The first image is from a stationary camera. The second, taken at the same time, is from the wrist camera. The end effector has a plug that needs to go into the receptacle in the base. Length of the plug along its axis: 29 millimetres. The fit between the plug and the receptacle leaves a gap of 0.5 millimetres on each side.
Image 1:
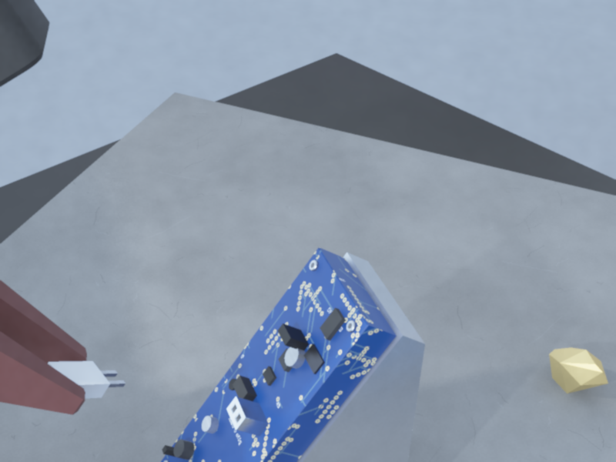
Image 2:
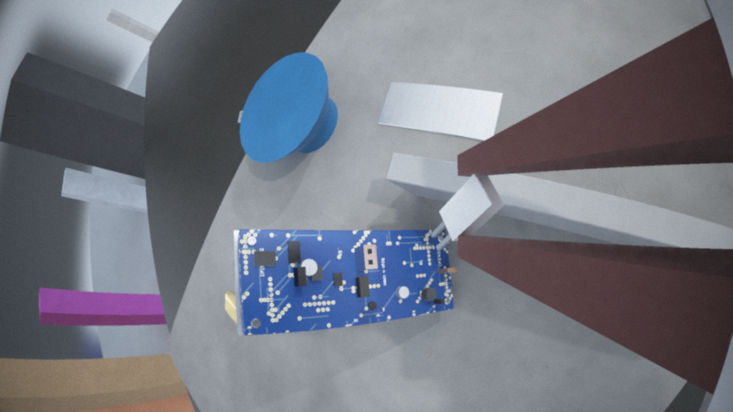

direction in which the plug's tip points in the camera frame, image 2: [-0.39, 0.59, 0.71]
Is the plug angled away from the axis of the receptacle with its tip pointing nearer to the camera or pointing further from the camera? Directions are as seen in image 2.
nearer
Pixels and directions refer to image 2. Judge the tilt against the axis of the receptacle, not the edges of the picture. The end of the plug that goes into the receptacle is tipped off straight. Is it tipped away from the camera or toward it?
toward
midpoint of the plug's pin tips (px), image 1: [119, 378]
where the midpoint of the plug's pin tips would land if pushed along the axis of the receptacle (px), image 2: [370, 258]
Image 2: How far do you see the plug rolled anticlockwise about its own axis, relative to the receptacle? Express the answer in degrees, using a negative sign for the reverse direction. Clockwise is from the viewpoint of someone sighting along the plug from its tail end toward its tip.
+2
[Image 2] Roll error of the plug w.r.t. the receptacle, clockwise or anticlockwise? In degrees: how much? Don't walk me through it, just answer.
anticlockwise, 2 degrees
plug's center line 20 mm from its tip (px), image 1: [74, 380]
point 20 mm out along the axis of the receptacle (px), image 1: [191, 400]
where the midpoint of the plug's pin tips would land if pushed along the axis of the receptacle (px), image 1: [235, 411]
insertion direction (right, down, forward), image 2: [-0.44, 0.25, 0.86]
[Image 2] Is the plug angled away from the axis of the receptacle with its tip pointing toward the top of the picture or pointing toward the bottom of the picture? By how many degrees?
down, 21 degrees
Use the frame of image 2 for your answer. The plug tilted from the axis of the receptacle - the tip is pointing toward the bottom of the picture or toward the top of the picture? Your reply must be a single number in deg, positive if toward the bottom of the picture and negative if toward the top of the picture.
+21
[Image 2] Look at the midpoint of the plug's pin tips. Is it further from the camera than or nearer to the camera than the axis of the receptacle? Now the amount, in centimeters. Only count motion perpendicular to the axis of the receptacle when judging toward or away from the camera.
nearer, 0.02 cm
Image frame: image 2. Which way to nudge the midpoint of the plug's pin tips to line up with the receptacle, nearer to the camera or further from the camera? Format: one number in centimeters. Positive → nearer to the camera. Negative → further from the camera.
-0.02
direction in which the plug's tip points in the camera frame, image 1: [0.58, 0.09, 0.81]
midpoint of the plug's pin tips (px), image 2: [435, 242]
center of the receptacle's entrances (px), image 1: [235, 413]
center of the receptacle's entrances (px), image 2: [370, 256]
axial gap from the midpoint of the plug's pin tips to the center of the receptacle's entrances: 4.99 cm
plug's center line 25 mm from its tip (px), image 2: [480, 197]
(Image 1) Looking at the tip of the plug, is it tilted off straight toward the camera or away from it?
Away
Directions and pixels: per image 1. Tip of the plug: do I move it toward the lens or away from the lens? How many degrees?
Toward the lens, 18°
